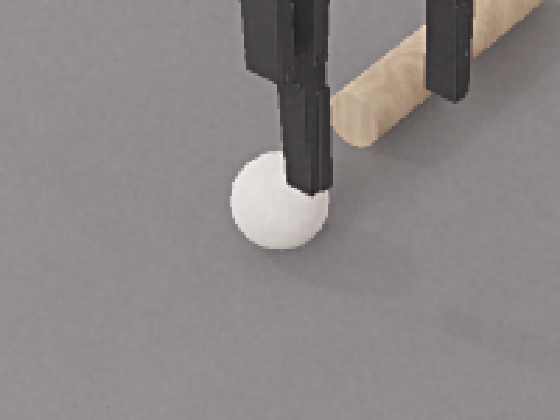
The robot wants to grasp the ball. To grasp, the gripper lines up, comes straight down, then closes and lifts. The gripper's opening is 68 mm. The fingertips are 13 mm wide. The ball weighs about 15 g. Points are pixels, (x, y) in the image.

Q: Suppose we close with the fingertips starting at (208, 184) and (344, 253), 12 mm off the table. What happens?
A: It's held firmly, and lifts cleanly.
